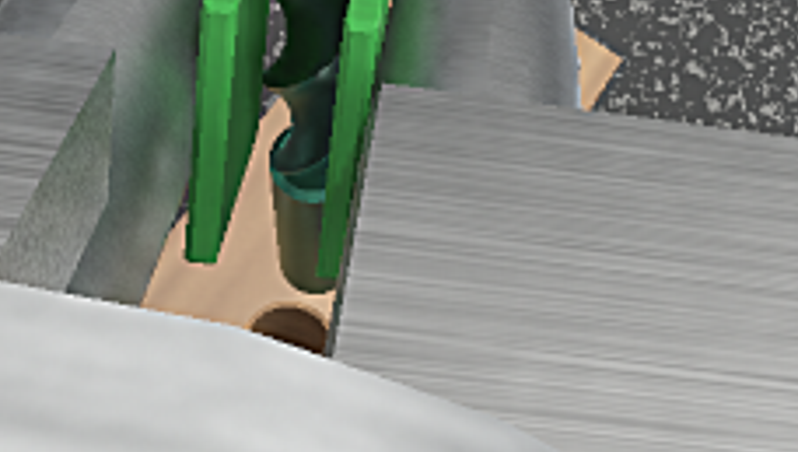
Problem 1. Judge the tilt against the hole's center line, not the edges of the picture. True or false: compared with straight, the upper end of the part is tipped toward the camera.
True

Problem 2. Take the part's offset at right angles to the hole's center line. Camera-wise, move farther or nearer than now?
Nearer

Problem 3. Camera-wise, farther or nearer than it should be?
Farther

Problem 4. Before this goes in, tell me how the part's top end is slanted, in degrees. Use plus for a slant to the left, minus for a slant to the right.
+6°

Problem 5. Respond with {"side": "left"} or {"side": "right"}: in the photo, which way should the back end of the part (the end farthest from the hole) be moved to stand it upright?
{"side": "right"}
